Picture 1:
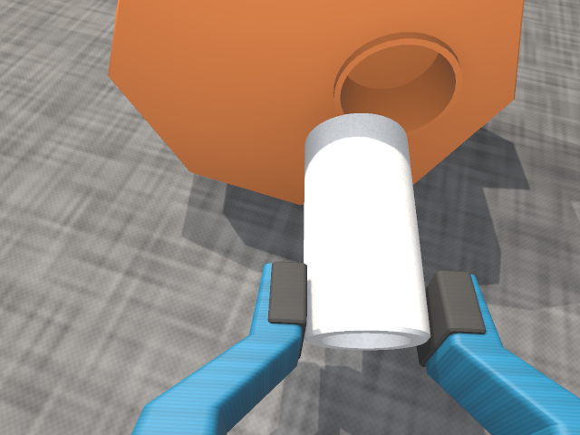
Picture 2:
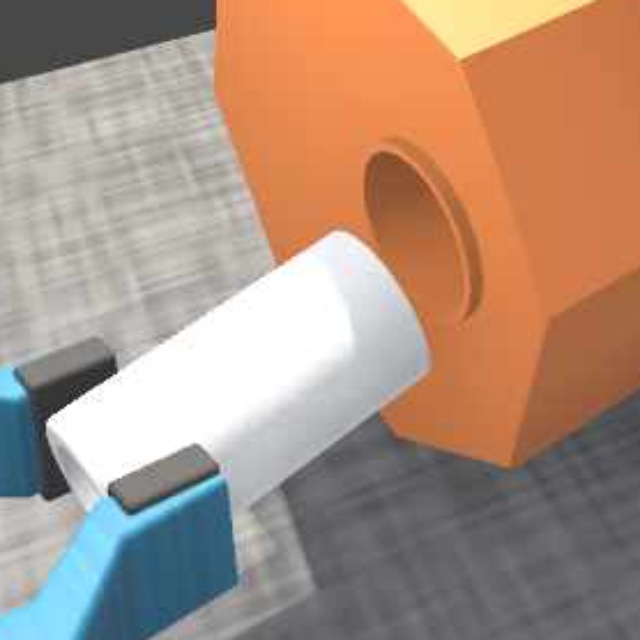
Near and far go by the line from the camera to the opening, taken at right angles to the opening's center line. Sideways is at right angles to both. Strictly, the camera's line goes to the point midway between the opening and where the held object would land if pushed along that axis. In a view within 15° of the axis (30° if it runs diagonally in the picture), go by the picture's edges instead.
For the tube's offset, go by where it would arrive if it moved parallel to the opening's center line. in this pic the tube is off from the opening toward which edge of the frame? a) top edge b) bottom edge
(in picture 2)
b

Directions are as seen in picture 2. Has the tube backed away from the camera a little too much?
Yes

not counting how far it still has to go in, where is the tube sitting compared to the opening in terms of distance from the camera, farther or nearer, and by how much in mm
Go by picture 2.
farther, 18 mm

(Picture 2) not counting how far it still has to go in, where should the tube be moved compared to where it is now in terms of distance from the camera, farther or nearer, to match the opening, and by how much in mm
nearer, 18 mm

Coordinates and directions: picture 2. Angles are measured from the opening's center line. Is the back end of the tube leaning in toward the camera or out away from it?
away

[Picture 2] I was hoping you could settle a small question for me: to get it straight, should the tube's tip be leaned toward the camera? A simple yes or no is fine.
No

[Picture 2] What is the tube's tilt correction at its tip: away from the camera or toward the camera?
The tip needs 4° away from the camera.

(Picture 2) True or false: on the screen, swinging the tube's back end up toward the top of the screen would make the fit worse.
False

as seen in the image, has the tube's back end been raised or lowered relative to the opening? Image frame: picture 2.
it's been lowered.
